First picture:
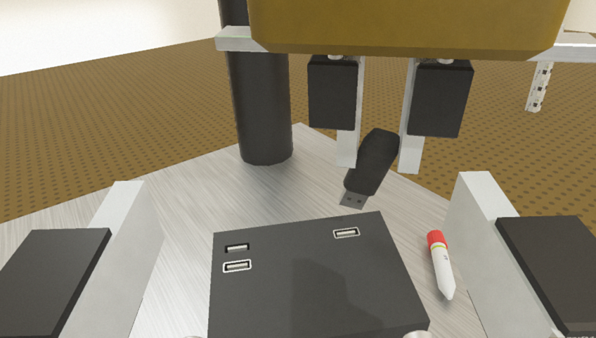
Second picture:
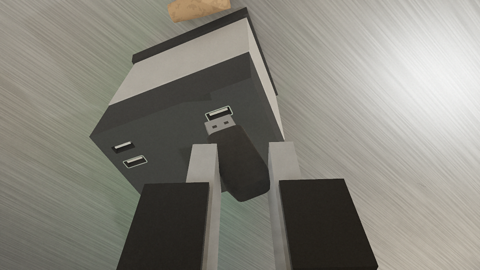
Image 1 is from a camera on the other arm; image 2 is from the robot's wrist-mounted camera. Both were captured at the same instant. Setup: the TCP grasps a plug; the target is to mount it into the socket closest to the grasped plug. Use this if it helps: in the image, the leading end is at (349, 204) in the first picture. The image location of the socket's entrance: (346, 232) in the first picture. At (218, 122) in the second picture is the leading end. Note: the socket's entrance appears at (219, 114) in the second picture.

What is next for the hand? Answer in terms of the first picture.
Tilt the plug's tail end 18.2° to the left, pivoting on its leading end. Roll it 11.5° anticlockwise, as seen from its tail end. Shift the plug 1 mm to the left and 5 mm toward the viewer. Then slide it straight in.
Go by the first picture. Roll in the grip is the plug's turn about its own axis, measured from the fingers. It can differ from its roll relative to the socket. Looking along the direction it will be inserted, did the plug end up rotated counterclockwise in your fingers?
Yes
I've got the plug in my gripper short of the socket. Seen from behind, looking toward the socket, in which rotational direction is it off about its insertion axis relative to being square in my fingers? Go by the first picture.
Counter-clockwise
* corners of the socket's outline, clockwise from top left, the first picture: (333, 231), (356, 227), (359, 234), (335, 237)
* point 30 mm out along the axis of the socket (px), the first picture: (348, 188)
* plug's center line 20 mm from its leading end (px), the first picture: (365, 175)
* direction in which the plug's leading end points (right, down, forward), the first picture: [-0.27, 0.74, 0.62]
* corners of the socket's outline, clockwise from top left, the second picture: (205, 114), (228, 106), (232, 113), (209, 121)
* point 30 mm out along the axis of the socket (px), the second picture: (215, 153)
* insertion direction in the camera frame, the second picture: [-0.01, -0.60, 0.80]
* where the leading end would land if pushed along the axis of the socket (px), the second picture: (219, 104)
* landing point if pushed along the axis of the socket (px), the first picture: (348, 225)
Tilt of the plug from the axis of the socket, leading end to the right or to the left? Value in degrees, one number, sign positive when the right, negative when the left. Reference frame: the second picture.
-17.8
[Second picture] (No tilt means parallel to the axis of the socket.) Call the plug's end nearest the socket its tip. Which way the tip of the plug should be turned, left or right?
It should be turned to the right.
